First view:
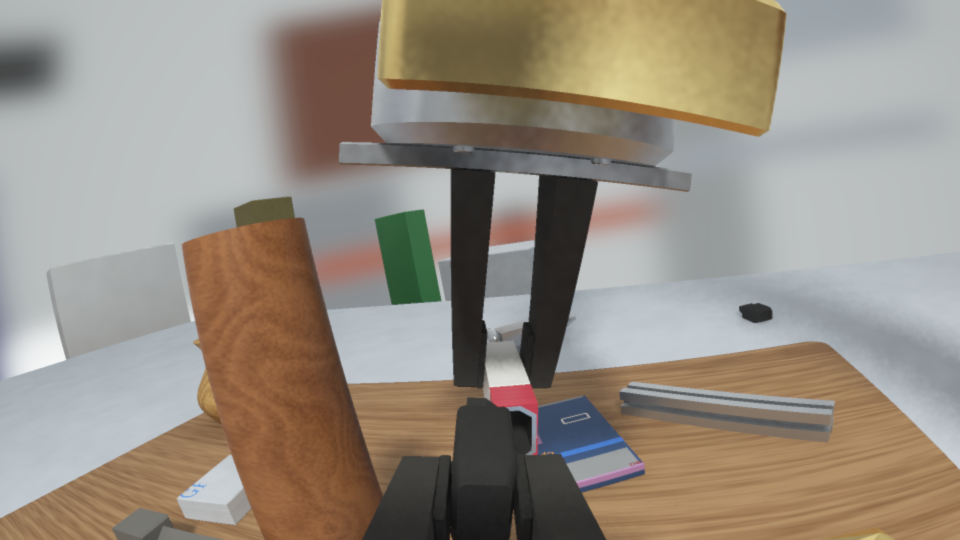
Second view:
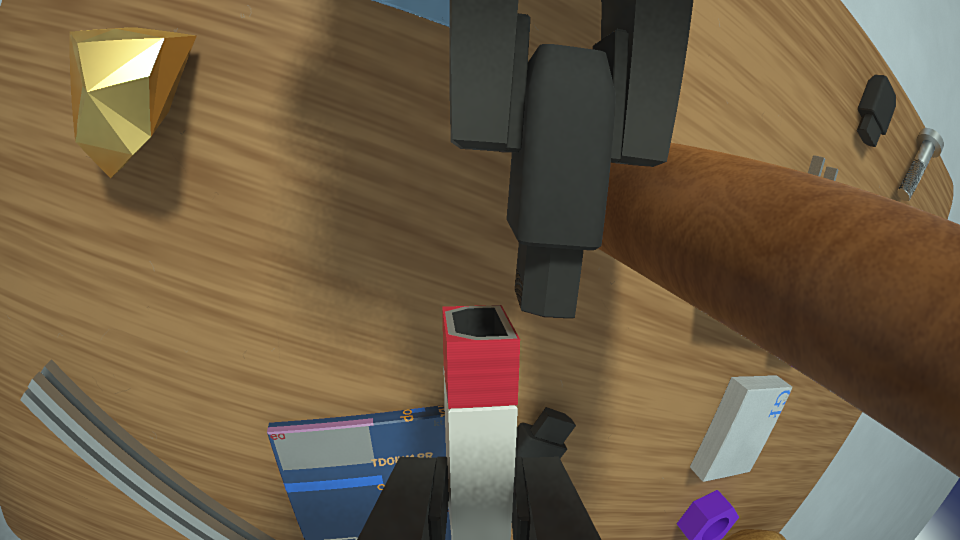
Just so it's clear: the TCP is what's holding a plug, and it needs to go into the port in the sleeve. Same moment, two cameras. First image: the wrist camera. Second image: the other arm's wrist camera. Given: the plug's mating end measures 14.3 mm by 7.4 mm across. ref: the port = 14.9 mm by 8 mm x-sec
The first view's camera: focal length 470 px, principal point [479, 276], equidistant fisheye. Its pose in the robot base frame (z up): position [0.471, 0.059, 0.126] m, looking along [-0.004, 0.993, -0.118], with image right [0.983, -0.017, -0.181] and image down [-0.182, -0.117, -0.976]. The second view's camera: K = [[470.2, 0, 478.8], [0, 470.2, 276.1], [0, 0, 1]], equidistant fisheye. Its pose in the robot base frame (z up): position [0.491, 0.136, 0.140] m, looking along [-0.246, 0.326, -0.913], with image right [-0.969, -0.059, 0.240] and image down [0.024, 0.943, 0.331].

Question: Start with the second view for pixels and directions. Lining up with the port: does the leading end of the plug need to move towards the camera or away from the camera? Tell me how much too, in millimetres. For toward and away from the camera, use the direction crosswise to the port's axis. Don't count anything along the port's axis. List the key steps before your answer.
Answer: The second view: tip at [541, 301], port at [477, 321]
The first view: tip at [481, 424], port at [516, 435]
Let g be the gap along the axis, d the offset away from the second view's camera, and s the offset to the right in the second view
s ≈ 10.2 mm
In the second view it looks 3.0 mm out along the axis: 0.95 g + 0.32 d - 0.02 s = 3.0
In the first view it looks -4.7 mm out along the axis: 0.54 g + 0.78 d - 0.31 s = -4.7
Solving: g = 5.3 mm, d = -5.6 mm
Answer: 5.6 mm away
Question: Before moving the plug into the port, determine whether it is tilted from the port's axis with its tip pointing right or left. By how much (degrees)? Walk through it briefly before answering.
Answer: Tip at [541, 301]
30 mm back along its center line: [560, 101]
If it were straight, that would be at [545, 101]
The difference has a component of 13.9 px right
At about 6.9 px/mm, that's 13.9 / 6.9 = 2.0 mm
Its tail end leans asin(2.0 / 30) = 4° that way, so its tip points left
Answer: 4° left
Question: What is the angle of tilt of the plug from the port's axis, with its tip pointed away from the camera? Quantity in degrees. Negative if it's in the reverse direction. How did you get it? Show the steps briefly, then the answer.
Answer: If it were straight, the plug would be seen about 74° from end-on
It's seen about 72° from end-on
Its tail end leans 74 - 72 = 2° towards the camera, so its tip points away from the camera
Answer: 2
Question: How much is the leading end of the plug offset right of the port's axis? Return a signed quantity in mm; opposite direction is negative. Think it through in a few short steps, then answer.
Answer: Tip at [541, 301], port at [477, 321]
Gap along the axis ≈ 5.4 mm
Pushed straight in, it lands at [539, 334]
Its miss has a component of 62.7 px right
Scale that way ≈ 6.17 px/mm
Offset = 62.7 / 6.17 = 10.2 mm
Answer: 10.2
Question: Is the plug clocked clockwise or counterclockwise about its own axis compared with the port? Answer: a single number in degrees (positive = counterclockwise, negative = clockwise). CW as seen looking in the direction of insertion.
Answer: -5
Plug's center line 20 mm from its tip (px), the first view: [482, 470]
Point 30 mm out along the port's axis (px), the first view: [536, 510]
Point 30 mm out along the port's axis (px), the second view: [478, 139]
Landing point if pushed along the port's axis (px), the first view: [480, 413]
